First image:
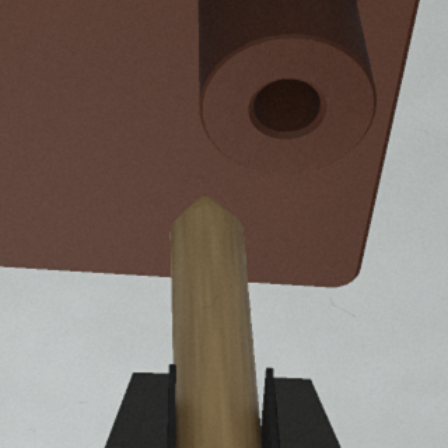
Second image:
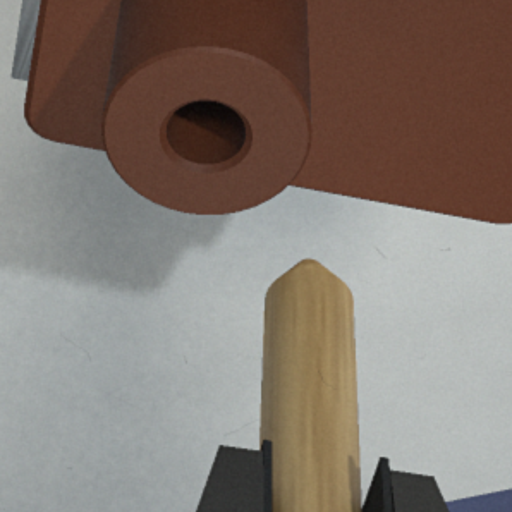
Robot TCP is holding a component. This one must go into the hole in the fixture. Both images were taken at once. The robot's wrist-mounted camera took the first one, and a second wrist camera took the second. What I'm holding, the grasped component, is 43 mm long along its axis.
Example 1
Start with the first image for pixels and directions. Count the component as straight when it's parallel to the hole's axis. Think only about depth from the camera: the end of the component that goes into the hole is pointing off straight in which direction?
Toward the camera

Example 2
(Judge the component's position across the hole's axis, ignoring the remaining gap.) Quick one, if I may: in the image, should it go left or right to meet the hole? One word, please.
right

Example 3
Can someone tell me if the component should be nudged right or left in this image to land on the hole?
It should be nudged right.

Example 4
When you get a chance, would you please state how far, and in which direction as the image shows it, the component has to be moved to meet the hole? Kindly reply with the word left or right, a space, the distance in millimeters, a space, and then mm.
right 10.3 mm
